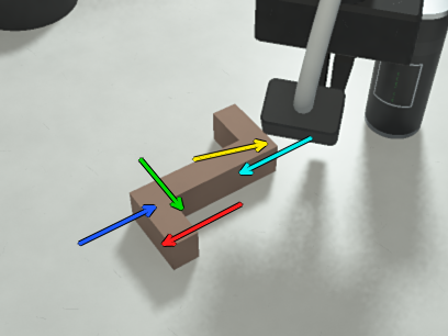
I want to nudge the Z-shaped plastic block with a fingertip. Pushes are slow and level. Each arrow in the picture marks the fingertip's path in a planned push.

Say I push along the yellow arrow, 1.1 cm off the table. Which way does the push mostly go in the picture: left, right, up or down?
right

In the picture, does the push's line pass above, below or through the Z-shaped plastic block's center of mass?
Above it

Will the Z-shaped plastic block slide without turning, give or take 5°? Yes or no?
No
